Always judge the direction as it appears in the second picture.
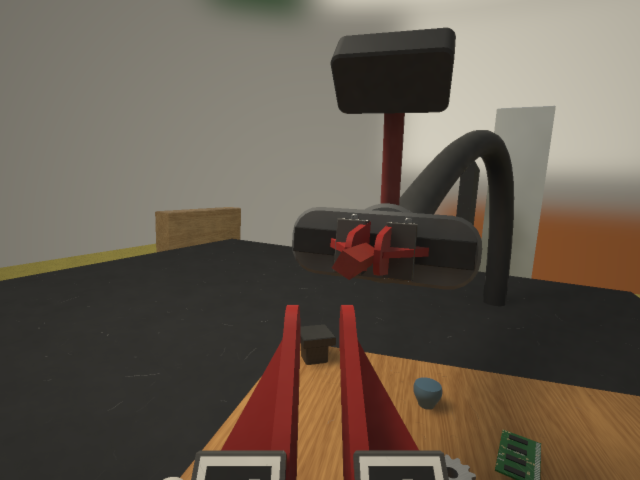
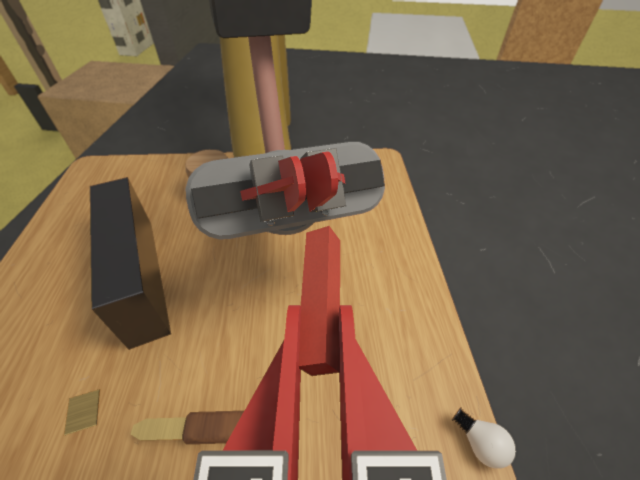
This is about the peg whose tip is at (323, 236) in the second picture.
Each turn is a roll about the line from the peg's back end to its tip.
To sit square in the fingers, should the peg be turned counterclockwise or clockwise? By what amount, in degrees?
clockwise, 27 degrees
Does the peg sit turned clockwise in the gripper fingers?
no
